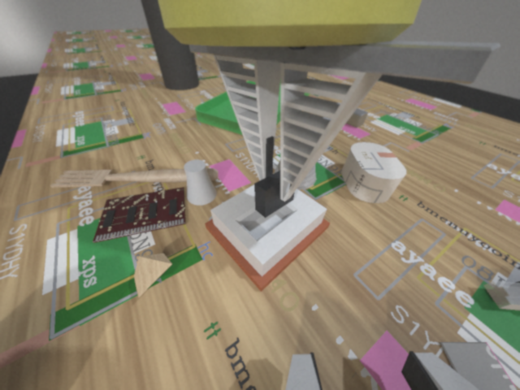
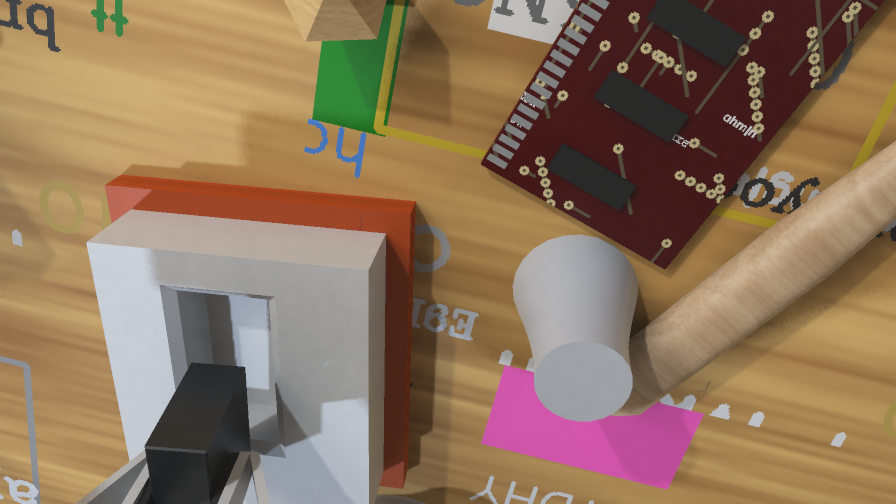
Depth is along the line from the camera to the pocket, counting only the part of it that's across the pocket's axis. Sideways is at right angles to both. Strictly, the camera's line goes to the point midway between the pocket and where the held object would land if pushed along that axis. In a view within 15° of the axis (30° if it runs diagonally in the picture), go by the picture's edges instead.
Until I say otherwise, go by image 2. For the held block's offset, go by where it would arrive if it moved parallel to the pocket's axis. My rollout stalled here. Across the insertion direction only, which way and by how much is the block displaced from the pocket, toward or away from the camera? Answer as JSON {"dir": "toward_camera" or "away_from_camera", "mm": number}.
{"dir": "away_from_camera", "mm": 5}
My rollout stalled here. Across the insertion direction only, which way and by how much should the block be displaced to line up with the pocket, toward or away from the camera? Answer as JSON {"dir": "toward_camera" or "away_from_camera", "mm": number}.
{"dir": "toward_camera", "mm": 5}
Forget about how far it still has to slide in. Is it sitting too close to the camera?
No
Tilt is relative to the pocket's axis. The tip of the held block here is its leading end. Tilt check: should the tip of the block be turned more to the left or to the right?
right
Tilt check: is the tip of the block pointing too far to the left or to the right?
left
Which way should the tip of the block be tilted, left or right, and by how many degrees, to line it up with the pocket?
Right, 5.7 degrees
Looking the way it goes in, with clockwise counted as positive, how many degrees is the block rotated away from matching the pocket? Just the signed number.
+2.1
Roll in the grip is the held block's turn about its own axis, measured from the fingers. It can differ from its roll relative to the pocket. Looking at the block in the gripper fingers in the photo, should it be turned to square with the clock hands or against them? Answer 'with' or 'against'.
against
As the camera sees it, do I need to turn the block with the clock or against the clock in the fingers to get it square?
against
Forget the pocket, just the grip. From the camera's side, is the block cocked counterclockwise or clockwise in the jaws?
clockwise
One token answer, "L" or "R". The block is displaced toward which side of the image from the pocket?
R
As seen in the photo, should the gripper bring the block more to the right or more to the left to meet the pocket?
It should bring it more to the left.
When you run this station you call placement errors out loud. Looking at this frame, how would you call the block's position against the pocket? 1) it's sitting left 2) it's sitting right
2
